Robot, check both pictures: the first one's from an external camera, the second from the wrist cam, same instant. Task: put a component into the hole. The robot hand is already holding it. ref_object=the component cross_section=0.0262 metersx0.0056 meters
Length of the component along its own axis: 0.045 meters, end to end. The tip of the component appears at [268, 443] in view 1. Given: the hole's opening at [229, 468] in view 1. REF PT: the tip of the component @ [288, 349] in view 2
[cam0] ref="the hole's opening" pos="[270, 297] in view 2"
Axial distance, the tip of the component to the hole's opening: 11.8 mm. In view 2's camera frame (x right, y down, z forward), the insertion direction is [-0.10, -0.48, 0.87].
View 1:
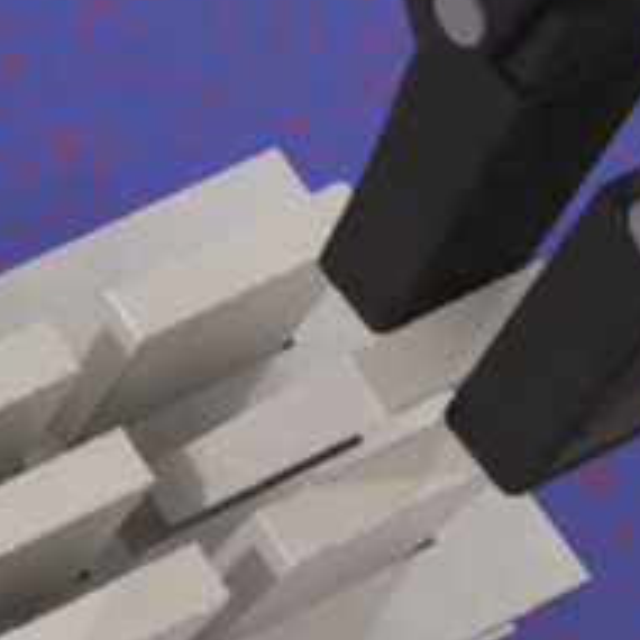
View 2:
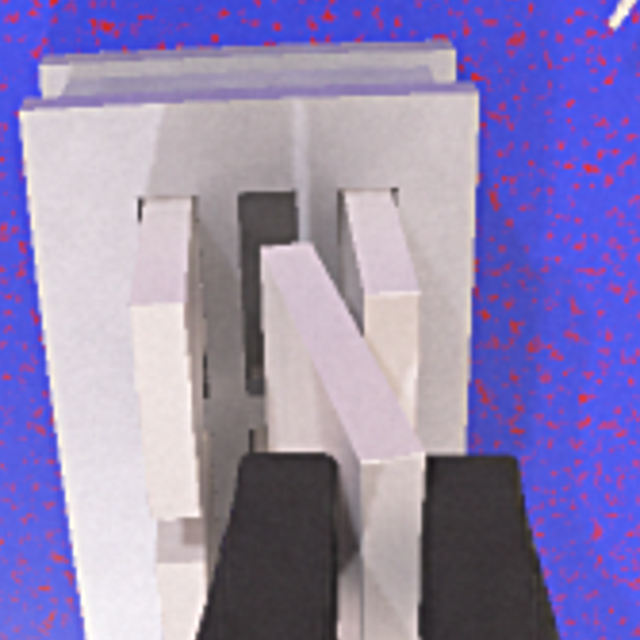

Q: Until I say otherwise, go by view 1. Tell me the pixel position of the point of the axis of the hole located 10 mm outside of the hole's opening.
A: [260, 432]
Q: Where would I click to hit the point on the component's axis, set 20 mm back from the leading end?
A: [363, 393]
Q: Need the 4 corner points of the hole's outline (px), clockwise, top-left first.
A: [93, 495], [323, 383], [365, 442], [132, 556]
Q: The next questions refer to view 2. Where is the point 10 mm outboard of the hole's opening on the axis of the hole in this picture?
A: [273, 336]
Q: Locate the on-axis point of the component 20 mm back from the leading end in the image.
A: [328, 439]
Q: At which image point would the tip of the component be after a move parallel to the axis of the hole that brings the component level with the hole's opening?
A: [284, 303]
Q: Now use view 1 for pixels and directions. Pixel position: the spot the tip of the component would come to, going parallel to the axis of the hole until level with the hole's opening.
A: [231, 485]
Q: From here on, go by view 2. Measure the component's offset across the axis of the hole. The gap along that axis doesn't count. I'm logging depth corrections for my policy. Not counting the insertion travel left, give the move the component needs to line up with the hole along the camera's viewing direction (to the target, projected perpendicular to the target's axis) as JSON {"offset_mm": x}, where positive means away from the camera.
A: {"offset_mm": -1}
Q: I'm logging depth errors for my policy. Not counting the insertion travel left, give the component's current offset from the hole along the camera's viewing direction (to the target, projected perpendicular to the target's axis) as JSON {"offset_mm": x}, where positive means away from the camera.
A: {"offset_mm": 1}
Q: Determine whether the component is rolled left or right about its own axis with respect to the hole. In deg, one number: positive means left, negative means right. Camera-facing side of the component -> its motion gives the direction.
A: 0
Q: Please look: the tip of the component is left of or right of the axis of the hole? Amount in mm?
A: 2 mm right
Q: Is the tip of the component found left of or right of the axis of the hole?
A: Right
